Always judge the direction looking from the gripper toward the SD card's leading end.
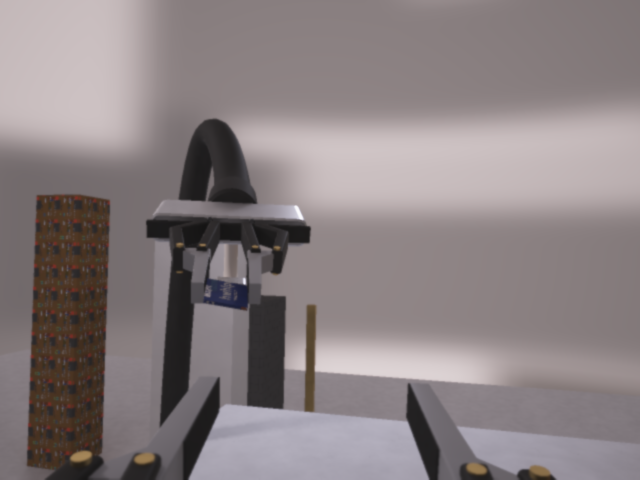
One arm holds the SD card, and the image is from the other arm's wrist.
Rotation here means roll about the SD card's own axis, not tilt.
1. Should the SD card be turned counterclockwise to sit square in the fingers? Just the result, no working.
No

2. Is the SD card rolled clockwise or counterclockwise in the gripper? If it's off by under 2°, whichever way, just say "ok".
Counterclockwise
